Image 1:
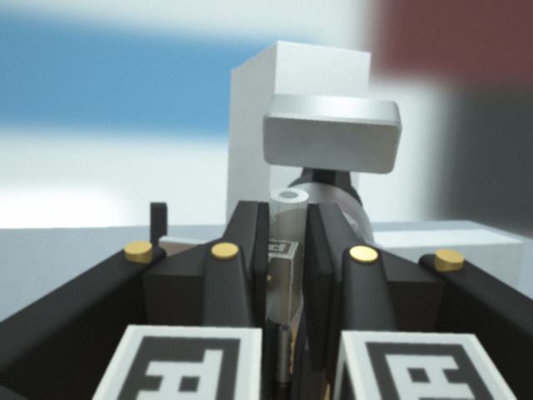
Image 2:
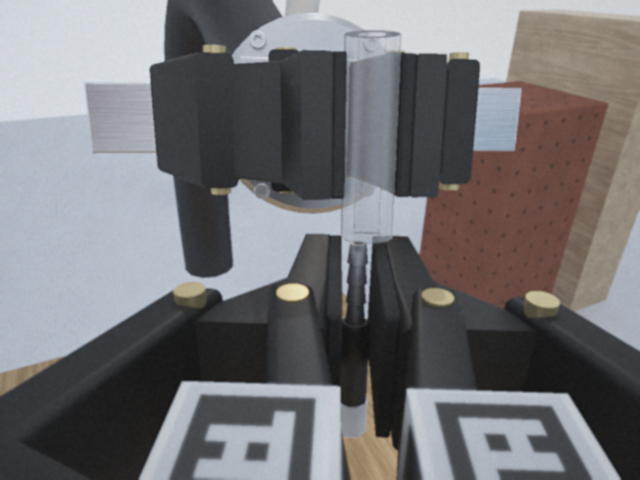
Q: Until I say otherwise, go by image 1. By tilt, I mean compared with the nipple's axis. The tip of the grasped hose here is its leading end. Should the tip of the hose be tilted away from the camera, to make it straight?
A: No

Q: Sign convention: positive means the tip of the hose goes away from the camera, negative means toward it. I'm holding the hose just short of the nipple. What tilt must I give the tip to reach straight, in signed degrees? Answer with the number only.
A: -2

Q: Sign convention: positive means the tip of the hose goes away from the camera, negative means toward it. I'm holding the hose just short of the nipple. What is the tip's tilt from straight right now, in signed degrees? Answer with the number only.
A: 2

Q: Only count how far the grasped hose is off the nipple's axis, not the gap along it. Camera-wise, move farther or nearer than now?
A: Nearer

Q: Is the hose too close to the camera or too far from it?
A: Too far

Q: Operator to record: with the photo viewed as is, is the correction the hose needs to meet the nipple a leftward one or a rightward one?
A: Rightward
